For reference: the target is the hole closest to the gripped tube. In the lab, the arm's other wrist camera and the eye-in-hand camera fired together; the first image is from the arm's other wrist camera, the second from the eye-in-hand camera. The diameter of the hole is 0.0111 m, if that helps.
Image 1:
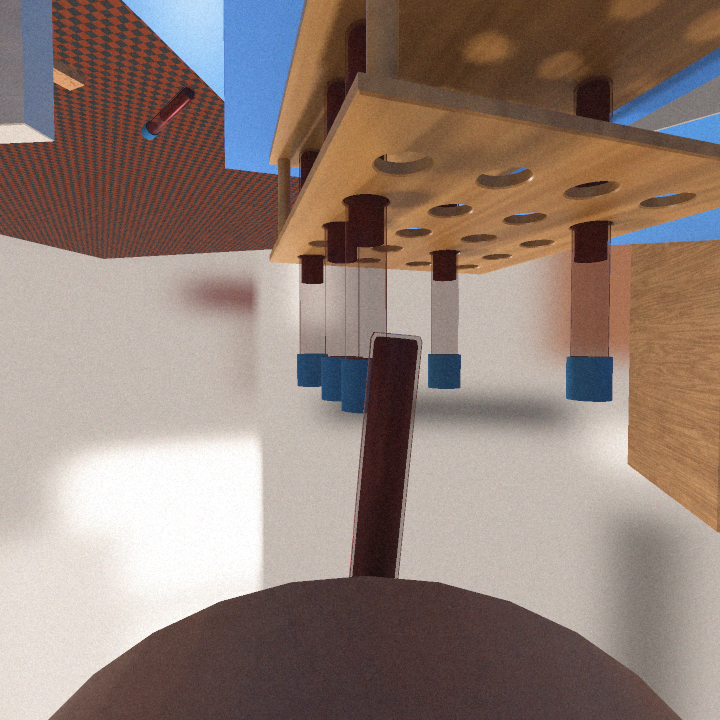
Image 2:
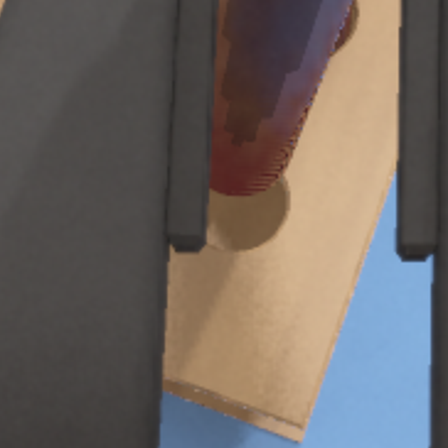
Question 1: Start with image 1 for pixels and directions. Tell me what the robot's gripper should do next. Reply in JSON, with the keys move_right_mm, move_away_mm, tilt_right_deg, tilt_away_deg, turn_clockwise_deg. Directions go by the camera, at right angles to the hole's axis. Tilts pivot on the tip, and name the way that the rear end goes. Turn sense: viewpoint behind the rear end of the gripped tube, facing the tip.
{"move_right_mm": 1.0, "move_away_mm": 0.3, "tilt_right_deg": 5, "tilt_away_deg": -3, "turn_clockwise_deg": 0}
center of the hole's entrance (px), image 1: [402, 165]
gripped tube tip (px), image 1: [396, 334]
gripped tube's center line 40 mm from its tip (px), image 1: [377, 533]
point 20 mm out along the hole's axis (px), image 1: [402, 270]
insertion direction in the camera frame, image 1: [0.00, -1.00, -0.03]
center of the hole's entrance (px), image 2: [236, 200]
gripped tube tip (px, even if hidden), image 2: [237, 145]
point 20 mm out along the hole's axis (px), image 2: [230, 166]
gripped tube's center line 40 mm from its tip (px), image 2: [273, 8]
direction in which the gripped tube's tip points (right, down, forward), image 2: [-0.08, 0.37, 0.92]
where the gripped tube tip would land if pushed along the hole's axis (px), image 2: [246, 202]
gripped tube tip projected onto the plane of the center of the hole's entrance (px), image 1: [397, 164]
